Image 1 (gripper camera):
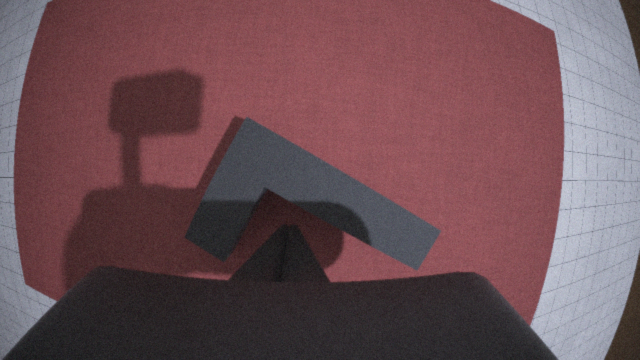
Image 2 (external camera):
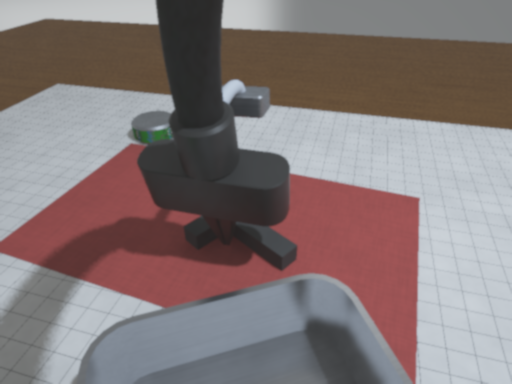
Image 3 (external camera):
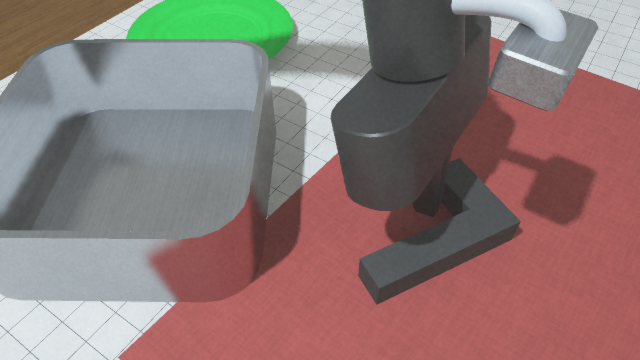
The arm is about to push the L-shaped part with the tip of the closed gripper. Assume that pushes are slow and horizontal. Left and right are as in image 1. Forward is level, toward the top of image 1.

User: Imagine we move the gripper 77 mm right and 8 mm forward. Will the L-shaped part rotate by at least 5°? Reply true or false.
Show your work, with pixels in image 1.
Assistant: The push goes from [289, 237] to [419, 220].
In image 1, it goes mostly right.
The center of mass is at [304, 200].
The push's line passes below the center of mass.
Pushing right, below the center of mass, turns it counterclockwise.
Answer: true
